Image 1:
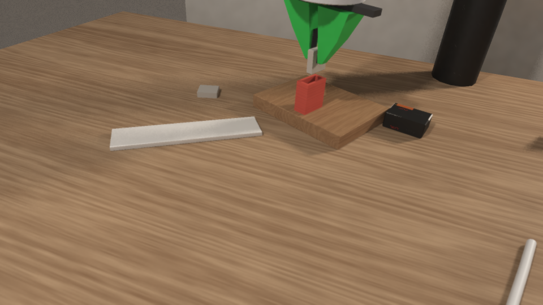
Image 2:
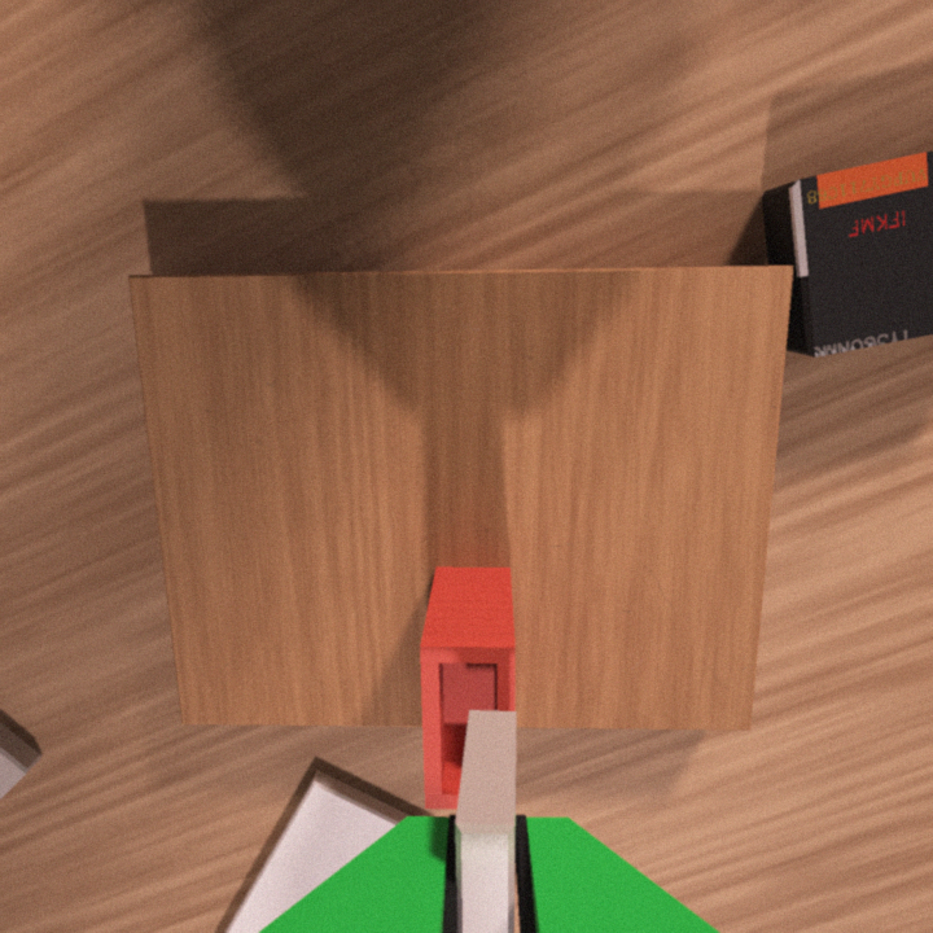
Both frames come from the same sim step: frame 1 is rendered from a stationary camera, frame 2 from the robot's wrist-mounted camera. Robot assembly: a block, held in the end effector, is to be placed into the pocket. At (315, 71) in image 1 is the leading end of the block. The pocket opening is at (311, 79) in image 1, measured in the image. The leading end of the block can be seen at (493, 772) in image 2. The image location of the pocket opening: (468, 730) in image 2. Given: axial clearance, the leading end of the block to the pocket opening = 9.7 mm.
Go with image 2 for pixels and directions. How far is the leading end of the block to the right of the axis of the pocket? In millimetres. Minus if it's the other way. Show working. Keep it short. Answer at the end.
Leading end at (493, 772), pocket at (468, 730)
Gap along the axis ≈ 9.7 mm
Pushed straight in, it lands at (493, 732)
Its miss has a component of 24.5 px right
Scale that way ≈ 6.36 px/mm
Offset = 24.5 / 6.36 = 3.9 mm
Answer: 3.9
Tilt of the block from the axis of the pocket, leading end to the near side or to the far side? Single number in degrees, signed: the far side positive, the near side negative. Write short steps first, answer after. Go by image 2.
If it were straight, the block would be seen about 36° from end-on
It's seen about 37° from end-on
Its rear end leans 37 - 36 = 1° to the far side, so its leading end points to the near side
Answer: -1
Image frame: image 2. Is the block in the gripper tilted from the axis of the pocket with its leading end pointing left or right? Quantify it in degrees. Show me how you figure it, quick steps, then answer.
Leading end at (493, 772)
20 mm back along its center line: (486, 881)
If it were straight, that would be at (493, 880)
The difference has a component of 6.6 px left
At about 8.47 px/mm, that's 6.6 / 8.47 = 0.8 mm
Its rear end leans asin(0.8 / 20) = 2° that way, so its leading end points right
Answer: 2° right
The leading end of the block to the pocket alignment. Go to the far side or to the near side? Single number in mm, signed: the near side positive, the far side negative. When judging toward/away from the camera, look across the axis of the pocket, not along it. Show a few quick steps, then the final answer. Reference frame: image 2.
Image 2: leading end at (493, 772), pocket at (468, 730)
Image 1: leading end at (315, 71), pocket at (311, 79)
Let g be the gap along the axis, d the offset away from image 2's camera, and s the offset to the right in image 2
s ≈ 3.8 mm
In image 2 it looks 5.5 mm out along the axis: 0.55 g + 0.83 d - 0.02 s = 5.5
In image 1 it looks 8.0 mm out along the axis: 0.92 g - 0.3 d - 0.24 s = 8.0
Solving: g = 9.8 mm, d = 0.2 mm
Answer: 0.2
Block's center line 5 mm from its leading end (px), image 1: (316, 66)
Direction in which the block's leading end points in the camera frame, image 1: [-0.02, 0.84, 0.54]
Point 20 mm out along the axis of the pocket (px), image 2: (463, 819)
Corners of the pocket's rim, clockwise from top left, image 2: (438, 662), (497, 663), (497, 795), (441, 794)
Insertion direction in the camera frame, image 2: [0.04, -0.24, 0.97]
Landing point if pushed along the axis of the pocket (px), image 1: (314, 80)
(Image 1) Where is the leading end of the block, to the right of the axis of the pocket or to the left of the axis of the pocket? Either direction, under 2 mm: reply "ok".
Right
